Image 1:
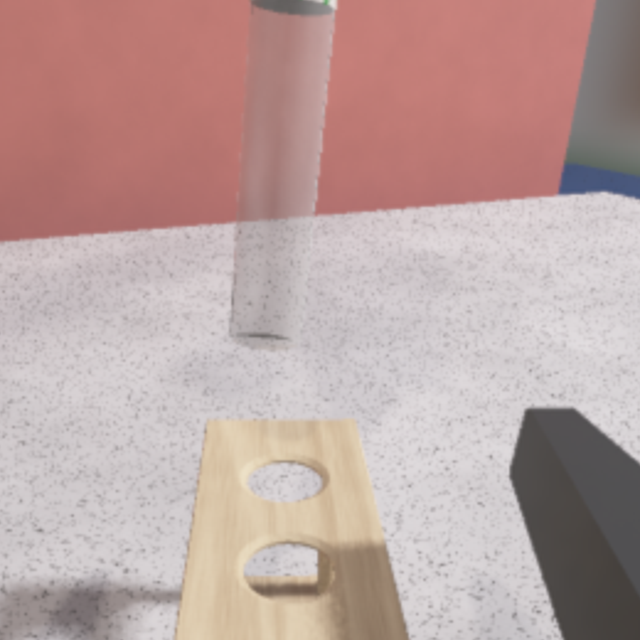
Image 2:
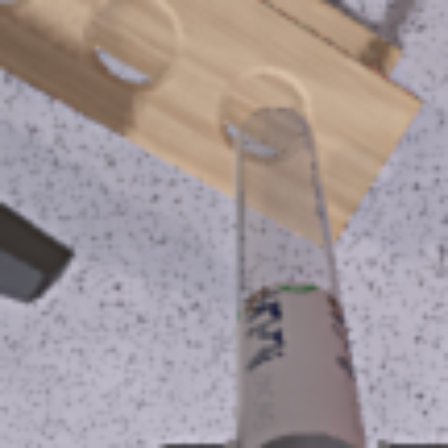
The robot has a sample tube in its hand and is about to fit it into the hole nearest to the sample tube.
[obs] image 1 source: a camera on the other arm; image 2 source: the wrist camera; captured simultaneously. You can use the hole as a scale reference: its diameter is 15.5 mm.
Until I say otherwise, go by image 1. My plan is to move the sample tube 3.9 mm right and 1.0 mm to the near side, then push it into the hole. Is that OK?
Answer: Not yet. Swing the sample tube's rear end 5° left and 7° to the near side, pivoting on its tip. Then make that move, and guide it straight in.
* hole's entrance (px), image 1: (284, 476)
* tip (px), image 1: (264, 341)
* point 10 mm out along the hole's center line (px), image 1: (285, 433)
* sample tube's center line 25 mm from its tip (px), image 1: (276, 198)
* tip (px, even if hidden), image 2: (275, 144)
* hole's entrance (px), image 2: (265, 117)
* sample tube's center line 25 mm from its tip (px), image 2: (281, 217)
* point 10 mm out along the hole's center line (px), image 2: (263, 131)
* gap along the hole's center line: 28.8 mm
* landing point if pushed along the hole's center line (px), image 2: (280, 101)
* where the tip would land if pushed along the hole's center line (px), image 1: (265, 473)
